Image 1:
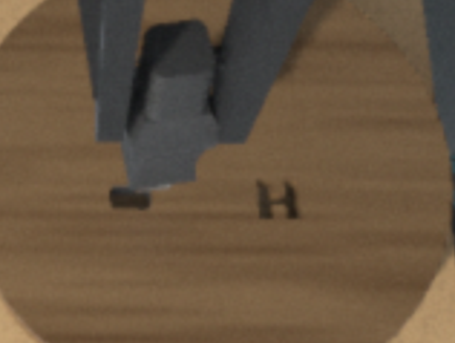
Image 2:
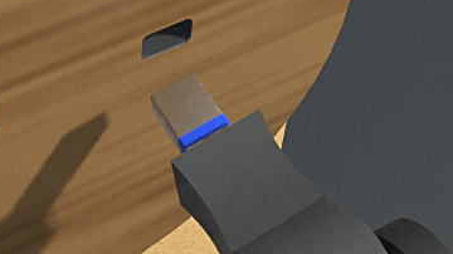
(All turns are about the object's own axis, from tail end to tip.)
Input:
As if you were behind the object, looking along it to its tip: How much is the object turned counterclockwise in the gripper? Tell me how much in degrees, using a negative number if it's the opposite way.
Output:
10
